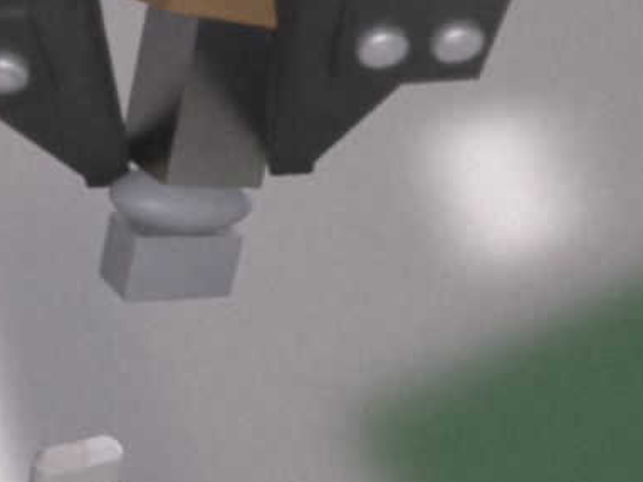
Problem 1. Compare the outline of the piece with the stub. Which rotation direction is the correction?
Counterclockwise
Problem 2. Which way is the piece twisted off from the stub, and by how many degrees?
Clockwise, 3.4°
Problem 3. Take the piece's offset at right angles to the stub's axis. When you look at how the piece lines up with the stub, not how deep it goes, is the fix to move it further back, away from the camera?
No
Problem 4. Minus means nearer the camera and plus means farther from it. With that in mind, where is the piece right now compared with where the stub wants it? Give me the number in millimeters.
+9 mm
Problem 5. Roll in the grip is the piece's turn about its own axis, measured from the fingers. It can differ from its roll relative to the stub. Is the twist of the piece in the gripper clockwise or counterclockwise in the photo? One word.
counterclockwise
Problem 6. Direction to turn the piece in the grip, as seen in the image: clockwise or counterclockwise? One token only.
clockwise
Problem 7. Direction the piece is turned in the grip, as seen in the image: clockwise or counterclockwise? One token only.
counterclockwise
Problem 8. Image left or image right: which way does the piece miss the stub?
Image right
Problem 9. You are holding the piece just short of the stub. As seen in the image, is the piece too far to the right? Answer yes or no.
Yes
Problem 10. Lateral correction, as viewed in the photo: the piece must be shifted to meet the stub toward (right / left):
Left
